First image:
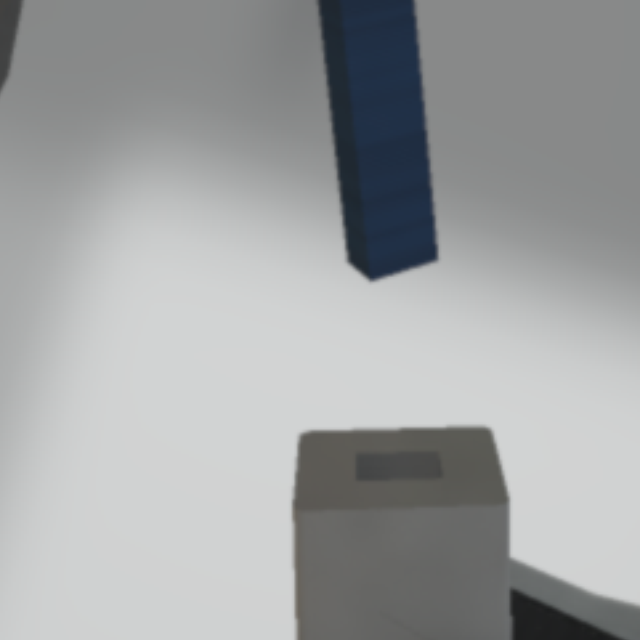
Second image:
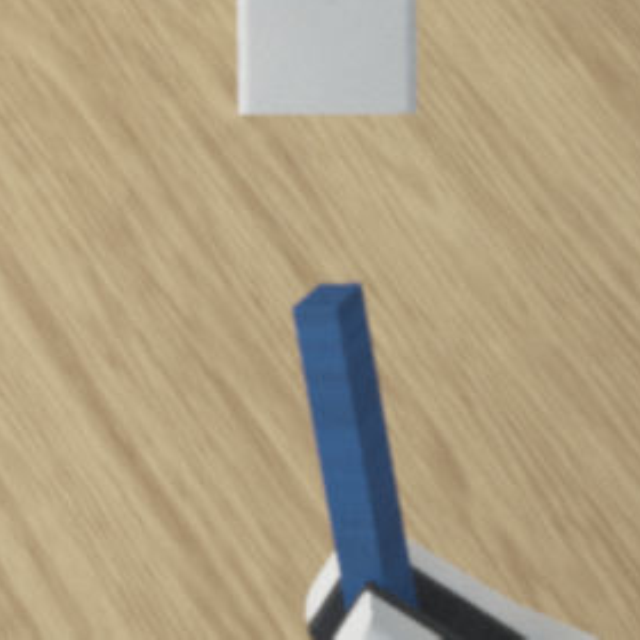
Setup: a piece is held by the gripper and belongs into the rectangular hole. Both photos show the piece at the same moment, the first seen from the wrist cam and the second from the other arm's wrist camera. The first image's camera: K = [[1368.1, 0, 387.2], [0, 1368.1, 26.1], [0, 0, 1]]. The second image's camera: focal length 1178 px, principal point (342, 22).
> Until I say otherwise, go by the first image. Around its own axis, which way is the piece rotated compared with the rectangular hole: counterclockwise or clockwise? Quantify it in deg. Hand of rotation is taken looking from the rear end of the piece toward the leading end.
Counterclockwise, 25 deg
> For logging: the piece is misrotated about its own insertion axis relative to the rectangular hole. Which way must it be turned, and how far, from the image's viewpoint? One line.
clockwise 25 degrees
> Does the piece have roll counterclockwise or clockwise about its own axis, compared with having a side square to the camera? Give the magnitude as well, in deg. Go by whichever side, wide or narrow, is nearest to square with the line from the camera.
Counterclockwise, 24 deg
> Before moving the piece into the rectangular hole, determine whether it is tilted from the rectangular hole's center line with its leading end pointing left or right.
Right
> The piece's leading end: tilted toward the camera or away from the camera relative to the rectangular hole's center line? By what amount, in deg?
Away, 10 deg
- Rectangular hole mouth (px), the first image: (398, 465)
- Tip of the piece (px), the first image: (392, 261)
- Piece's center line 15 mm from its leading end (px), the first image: (379, 133)
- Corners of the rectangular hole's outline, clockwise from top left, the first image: (355, 453), (438, 450), (442, 478), (355, 481)
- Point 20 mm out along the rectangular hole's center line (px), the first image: (395, 290)
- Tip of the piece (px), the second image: (327, 294)
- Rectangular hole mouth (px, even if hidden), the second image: (327, 106)
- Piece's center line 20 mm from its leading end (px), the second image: (354, 448)
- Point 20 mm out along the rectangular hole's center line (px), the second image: (329, 268)
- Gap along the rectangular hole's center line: 23 mm
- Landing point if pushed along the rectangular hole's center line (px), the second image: (326, 106)
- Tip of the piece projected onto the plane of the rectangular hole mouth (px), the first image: (396, 464)
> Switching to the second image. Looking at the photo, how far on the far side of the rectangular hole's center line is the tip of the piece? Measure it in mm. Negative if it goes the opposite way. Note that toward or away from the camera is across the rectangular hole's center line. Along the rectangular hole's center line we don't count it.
0
